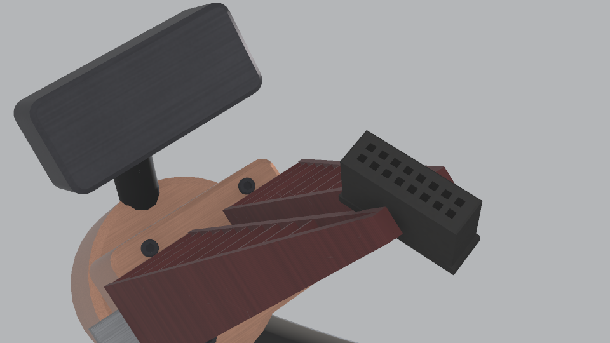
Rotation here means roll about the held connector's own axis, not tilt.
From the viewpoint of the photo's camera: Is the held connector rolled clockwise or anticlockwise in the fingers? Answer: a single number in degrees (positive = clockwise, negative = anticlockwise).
-13

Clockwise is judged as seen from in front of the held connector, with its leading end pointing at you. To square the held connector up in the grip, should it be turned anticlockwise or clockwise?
clockwise
